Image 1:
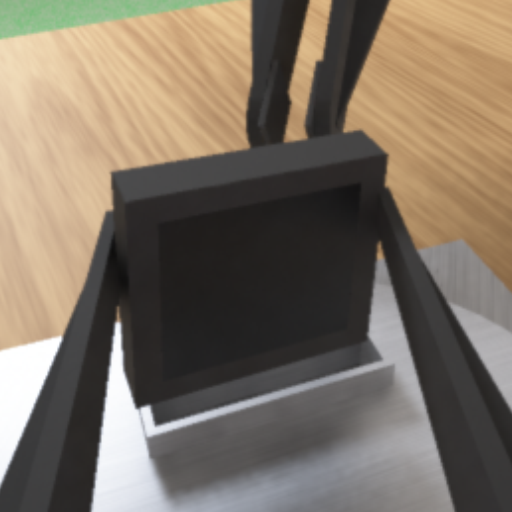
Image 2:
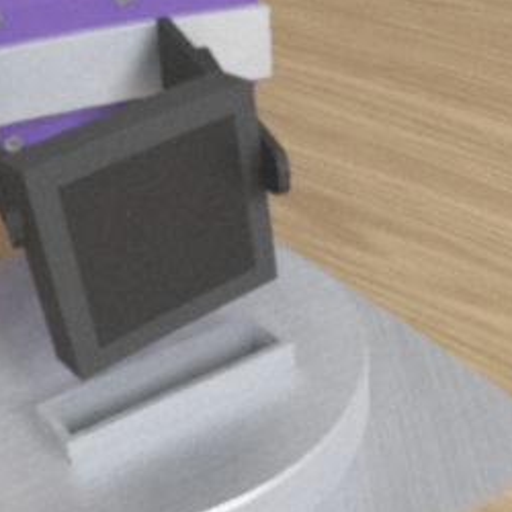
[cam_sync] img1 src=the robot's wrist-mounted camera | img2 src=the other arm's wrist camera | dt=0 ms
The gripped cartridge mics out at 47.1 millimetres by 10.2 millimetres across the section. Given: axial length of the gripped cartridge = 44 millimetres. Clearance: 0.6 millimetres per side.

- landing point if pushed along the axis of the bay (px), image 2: [176, 356]
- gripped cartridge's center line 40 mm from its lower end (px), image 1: [255, 181]
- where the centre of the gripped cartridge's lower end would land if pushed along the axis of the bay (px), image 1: [251, 391]
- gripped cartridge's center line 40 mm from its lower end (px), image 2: [132, 135]
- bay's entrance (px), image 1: [266, 372]
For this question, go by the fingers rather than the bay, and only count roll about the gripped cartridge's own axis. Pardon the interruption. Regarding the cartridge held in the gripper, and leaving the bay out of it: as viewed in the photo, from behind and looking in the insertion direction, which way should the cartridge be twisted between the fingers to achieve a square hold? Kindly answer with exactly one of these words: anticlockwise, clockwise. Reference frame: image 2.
clockwise
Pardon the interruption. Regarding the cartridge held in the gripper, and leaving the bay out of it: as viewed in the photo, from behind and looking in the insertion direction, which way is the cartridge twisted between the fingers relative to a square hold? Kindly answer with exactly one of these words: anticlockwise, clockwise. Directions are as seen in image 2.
anticlockwise
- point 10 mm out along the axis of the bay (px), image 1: [265, 335]
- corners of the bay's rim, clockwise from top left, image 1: [144, 384], [361, 325], [383, 360], [154, 427]
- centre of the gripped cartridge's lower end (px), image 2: [170, 317]
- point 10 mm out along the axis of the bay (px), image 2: [160, 331]
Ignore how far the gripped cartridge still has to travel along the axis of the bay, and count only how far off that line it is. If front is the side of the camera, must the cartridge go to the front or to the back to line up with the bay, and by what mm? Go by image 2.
To the front, 5.3 mm.
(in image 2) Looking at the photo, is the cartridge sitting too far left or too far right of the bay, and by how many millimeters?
Too far right, 2.4 mm
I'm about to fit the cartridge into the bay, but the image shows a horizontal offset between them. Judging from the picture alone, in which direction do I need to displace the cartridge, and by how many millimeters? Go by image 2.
Left, 2.4 mm.
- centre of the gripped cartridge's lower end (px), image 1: [249, 356]
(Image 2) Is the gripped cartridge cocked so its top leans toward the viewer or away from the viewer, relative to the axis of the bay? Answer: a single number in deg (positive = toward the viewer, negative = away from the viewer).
1
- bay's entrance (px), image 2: [166, 372]
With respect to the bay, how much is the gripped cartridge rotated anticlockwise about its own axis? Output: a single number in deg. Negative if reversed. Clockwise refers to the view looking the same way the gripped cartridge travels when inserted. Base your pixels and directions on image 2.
4
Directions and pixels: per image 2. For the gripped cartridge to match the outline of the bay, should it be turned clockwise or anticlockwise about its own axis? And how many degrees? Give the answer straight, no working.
clockwise, 4°
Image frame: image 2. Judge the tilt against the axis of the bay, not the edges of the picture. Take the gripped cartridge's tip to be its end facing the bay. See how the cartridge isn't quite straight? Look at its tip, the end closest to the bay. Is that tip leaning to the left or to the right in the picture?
Right
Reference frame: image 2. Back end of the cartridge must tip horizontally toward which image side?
Right
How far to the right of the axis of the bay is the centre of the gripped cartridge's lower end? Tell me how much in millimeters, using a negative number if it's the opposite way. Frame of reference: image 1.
-3.2
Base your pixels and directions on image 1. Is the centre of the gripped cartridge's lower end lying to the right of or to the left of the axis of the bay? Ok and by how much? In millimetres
left, 3.2 mm
